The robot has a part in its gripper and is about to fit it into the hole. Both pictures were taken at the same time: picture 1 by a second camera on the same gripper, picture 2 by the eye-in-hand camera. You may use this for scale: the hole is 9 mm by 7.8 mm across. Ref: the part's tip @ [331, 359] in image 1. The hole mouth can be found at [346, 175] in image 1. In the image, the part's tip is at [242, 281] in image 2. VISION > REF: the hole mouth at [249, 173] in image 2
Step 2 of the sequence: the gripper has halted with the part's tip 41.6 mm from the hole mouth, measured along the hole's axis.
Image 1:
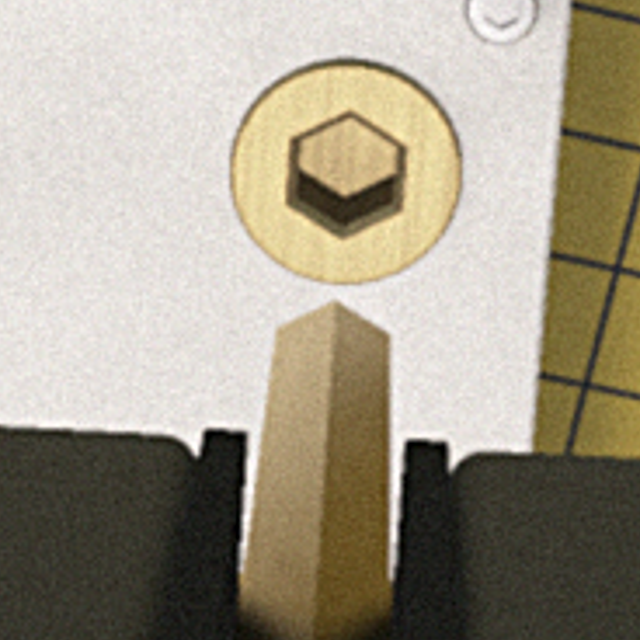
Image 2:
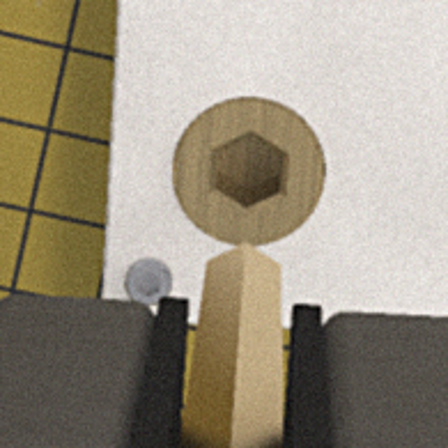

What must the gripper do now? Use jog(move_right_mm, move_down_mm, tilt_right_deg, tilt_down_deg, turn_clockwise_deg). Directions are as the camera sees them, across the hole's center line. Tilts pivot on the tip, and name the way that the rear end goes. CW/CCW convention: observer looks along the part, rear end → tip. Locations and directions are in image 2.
jog(-0.2, 0.3, 0, 0, 0)
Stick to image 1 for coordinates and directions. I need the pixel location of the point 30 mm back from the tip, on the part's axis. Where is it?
[317, 562]
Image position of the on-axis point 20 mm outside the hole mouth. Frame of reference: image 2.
[245, 220]
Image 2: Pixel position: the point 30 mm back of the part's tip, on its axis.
[234, 406]
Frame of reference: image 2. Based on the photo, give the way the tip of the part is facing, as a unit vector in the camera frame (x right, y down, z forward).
[-0.10, -0.18, 0.98]
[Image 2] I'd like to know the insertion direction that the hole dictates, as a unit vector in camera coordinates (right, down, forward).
[-0.10, -0.18, 0.98]
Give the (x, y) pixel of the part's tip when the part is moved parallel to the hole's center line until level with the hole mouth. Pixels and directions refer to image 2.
[250, 171]
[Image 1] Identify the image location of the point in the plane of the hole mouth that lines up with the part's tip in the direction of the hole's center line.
[344, 179]
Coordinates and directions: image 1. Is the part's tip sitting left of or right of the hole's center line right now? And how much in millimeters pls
Left, 0.2 mm
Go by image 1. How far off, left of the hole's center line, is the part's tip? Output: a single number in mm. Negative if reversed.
0.2
